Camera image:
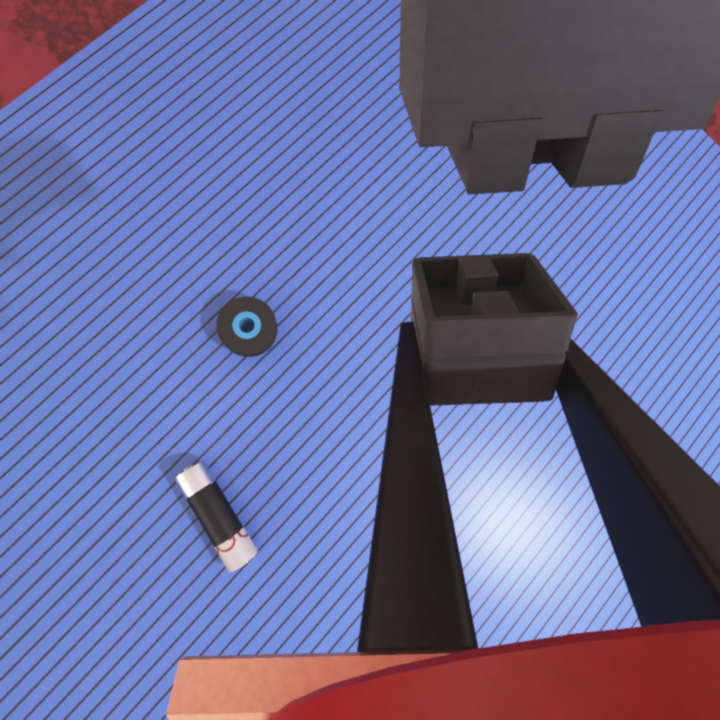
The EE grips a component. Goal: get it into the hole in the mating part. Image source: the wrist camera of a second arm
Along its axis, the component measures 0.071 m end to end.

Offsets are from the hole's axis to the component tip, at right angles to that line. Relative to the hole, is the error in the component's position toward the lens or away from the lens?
Toward the lens
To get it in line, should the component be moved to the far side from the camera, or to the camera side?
To the far side from the camera, 5 mm.
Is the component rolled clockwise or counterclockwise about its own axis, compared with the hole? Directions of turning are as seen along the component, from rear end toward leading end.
Counterclockwise
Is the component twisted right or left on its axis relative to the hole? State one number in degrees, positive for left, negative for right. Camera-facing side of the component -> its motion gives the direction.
-2
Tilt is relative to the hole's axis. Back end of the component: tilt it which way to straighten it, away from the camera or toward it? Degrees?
Away from the camera, 10°
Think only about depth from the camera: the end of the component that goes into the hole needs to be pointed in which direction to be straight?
Toward the camera
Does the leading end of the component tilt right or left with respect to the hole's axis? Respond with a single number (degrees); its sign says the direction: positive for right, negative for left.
-3
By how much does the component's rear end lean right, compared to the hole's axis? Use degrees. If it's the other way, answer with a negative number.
3
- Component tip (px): [523, 155]
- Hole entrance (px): [486, 282]
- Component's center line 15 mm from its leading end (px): [546, 53]
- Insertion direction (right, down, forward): [0.04, 0.80, 0.60]
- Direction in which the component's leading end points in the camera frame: [0.04, 0.67, 0.74]
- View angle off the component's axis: 67°
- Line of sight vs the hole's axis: 63°
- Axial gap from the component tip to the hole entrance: 28 mm
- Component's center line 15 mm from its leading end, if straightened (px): [540, 50]
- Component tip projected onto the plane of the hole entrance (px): [500, 295]
